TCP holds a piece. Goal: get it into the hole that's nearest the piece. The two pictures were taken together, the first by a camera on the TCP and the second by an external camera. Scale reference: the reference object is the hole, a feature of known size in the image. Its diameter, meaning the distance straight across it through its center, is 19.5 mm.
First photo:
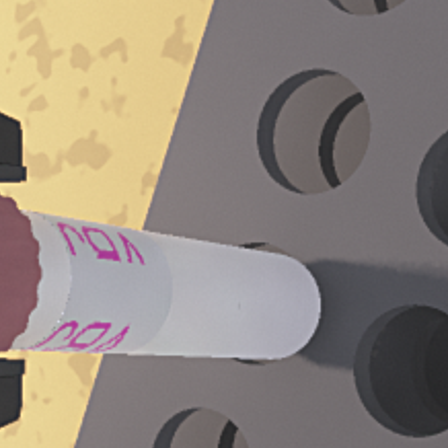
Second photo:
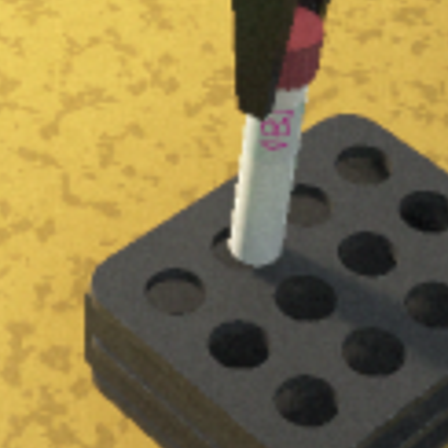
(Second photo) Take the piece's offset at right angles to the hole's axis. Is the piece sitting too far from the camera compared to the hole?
No
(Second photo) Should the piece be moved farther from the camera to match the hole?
Yes
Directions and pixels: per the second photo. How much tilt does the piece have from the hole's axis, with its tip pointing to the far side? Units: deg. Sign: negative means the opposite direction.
-1
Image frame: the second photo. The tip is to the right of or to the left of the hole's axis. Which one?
right
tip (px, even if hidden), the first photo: [275, 306]
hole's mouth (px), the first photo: [255, 303]
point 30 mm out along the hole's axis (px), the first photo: [150, 300]
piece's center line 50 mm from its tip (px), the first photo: [91, 287]
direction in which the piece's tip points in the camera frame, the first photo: [0.58, 0.06, 0.81]
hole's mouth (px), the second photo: [241, 247]
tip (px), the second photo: [255, 248]
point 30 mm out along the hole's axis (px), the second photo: [247, 180]
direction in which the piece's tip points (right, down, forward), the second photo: [-0.04, 0.67, 0.74]
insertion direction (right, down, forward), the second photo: [0.00, 0.66, 0.75]
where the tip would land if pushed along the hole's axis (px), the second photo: [254, 253]
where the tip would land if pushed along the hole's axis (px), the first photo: [282, 307]
